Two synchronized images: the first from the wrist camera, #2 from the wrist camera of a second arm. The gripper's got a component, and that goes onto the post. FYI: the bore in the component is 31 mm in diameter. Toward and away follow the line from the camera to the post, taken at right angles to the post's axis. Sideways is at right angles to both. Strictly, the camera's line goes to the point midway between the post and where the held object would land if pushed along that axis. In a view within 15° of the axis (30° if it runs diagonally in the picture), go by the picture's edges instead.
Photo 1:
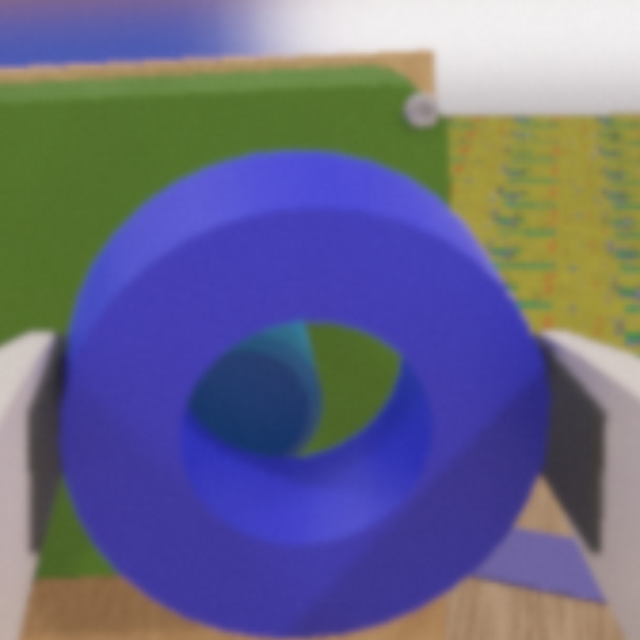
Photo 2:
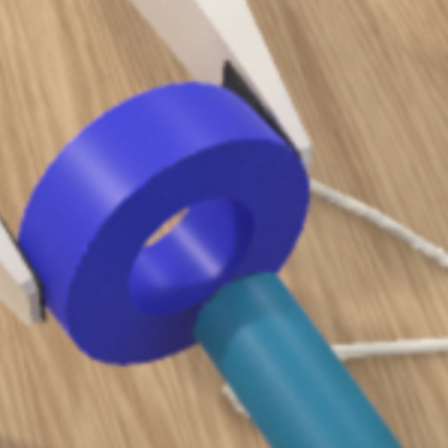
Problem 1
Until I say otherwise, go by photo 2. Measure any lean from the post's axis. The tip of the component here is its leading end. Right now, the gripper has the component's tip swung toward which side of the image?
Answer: Right
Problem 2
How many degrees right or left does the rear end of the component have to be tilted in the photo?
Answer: 5° right.
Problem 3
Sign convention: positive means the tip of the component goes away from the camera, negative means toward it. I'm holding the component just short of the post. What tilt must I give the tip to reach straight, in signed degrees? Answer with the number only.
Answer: 6
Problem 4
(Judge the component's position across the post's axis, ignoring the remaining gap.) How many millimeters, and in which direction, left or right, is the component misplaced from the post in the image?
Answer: 1.5 mm, left
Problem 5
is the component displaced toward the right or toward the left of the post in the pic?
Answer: toward the left
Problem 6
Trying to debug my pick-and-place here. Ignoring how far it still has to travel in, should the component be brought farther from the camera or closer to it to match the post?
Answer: Farther
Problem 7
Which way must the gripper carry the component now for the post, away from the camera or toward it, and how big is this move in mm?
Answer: Away from the camera, 11.8 mm.
